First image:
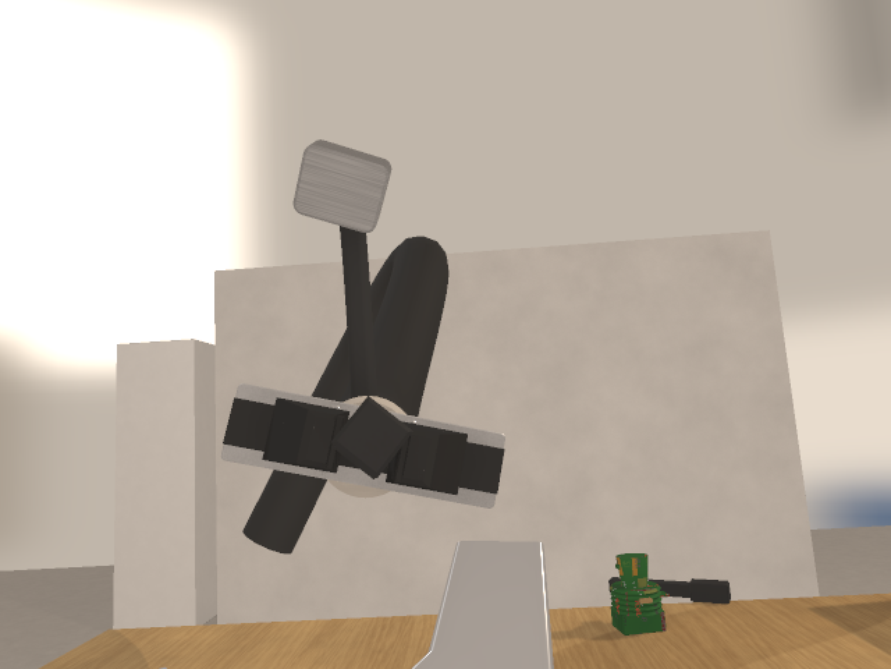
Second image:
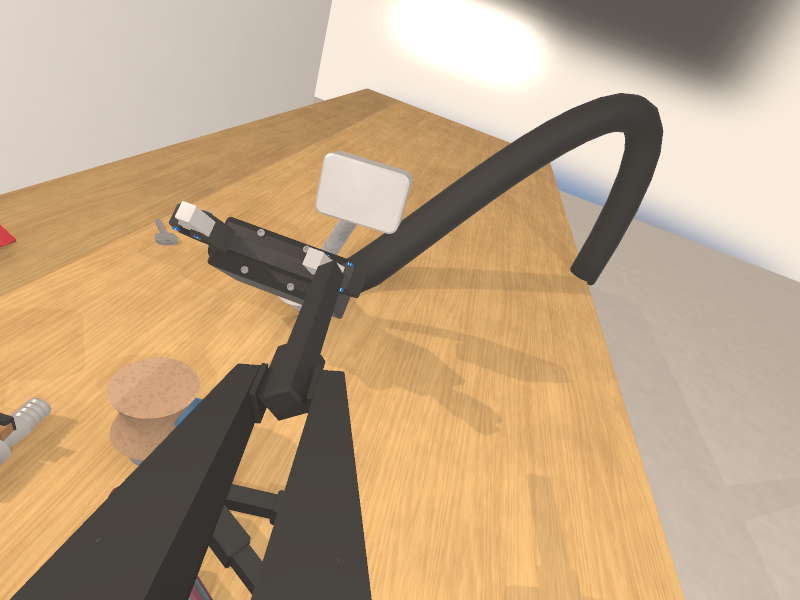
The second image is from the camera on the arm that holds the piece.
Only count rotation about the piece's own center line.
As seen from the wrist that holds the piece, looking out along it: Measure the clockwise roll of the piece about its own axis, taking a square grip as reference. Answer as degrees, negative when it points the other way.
-27

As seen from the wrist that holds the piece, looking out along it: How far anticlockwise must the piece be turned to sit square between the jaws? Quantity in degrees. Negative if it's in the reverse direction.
-27

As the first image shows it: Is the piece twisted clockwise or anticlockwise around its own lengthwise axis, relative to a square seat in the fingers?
clockwise

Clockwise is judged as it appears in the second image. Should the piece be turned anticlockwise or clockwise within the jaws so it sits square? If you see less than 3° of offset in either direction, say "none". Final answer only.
clockwise
